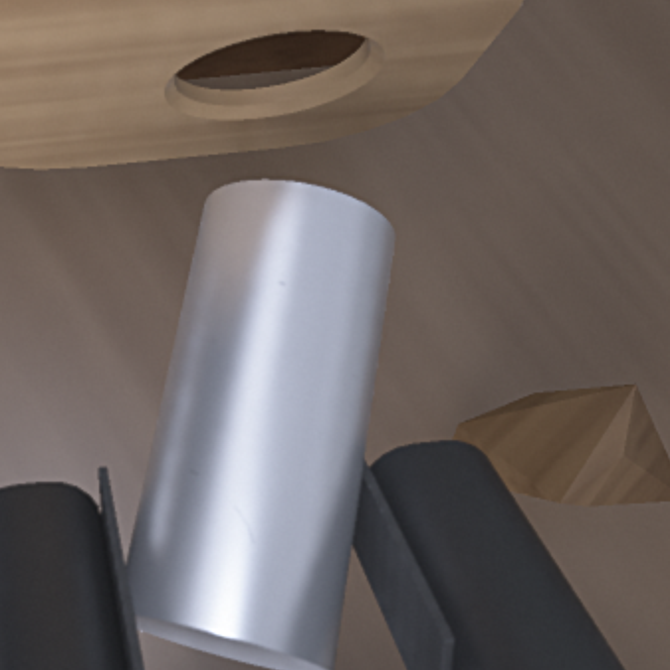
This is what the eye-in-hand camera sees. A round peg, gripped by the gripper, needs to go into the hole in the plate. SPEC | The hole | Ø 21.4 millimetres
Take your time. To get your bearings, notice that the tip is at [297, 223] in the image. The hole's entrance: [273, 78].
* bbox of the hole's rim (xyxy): [176, 35, 372, 115]
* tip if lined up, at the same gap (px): [299, 217]
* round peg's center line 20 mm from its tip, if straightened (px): [333, 414]
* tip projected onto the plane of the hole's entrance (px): [272, 86]
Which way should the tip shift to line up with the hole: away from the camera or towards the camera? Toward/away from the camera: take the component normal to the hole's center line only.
towards
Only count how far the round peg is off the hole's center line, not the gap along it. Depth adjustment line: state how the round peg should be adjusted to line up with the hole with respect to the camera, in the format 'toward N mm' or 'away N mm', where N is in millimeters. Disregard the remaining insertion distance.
toward 2.4 mm
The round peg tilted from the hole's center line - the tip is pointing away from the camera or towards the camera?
away
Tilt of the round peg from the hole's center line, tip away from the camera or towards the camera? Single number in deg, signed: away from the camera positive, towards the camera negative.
+10.7
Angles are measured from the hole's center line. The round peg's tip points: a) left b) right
b
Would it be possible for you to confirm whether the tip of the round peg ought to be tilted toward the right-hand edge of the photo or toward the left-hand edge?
It ought to be tilted toward the left-hand edge.
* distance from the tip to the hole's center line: 2.4 mm
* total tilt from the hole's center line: 21.3 degrees
